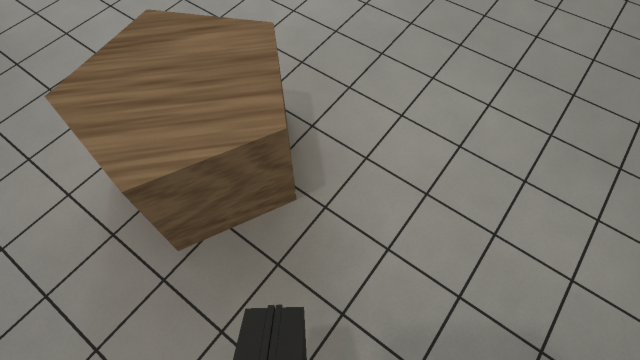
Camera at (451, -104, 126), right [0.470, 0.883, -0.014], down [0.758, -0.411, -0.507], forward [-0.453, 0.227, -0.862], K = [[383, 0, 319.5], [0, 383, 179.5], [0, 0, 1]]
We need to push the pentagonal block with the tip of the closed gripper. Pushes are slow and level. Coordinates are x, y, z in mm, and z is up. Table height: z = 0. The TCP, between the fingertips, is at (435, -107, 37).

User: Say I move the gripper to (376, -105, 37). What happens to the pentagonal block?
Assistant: It slides along with almost no turn.

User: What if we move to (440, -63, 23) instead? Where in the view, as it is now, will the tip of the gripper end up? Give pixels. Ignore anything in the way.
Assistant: (441, 279)
